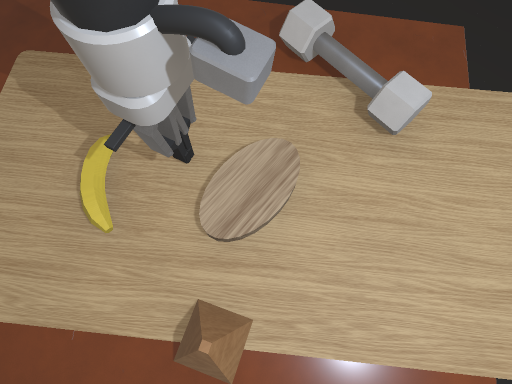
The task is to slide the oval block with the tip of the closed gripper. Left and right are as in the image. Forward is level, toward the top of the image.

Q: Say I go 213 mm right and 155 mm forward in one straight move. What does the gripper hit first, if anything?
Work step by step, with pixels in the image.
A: Path of the gripper's tip: (183, 155) to (359, 47)
Height above the table: 7 mm to 7 mm
After 190 mm, a finger hits the dumbbell at (330, 54).
Answer: The dumbbell
